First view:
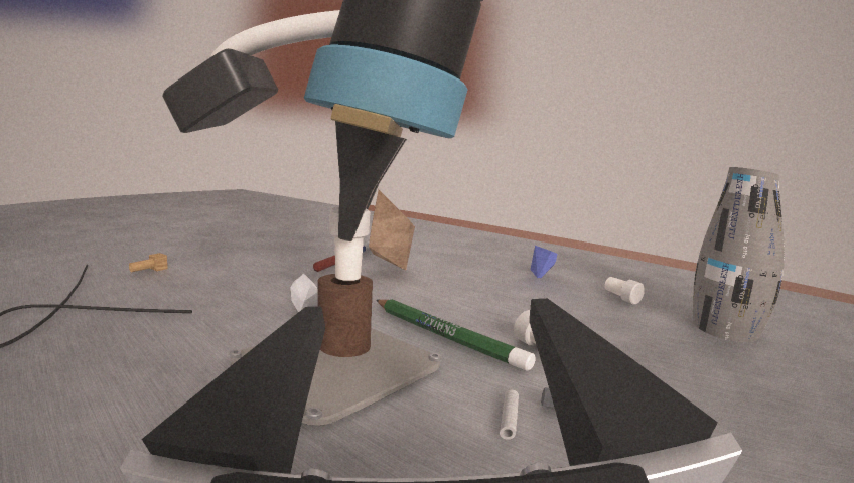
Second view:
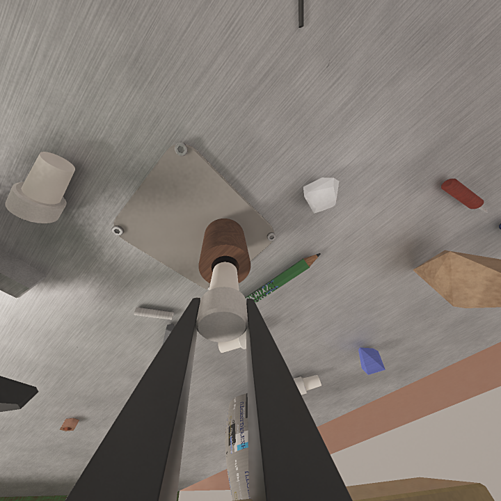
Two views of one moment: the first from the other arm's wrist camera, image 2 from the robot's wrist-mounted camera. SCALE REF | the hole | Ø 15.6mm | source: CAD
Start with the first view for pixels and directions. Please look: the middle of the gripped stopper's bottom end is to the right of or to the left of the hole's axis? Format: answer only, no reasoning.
Right

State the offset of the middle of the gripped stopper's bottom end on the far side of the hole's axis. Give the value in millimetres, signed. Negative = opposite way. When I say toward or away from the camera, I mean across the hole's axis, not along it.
0
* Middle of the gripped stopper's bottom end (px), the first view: (348, 276)
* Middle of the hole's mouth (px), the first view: (345, 280)
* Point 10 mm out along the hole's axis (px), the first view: (345, 262)
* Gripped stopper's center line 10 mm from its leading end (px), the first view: (348, 258)
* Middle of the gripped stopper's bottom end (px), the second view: (225, 271)
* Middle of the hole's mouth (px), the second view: (225, 267)
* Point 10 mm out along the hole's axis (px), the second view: (225, 278)
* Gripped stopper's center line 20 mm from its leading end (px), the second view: (223, 298)
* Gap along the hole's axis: 2 mm
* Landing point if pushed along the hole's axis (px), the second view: (225, 269)
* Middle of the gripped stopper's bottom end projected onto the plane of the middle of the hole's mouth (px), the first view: (347, 280)

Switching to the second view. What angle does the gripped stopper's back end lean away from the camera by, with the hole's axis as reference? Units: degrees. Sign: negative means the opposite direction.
0
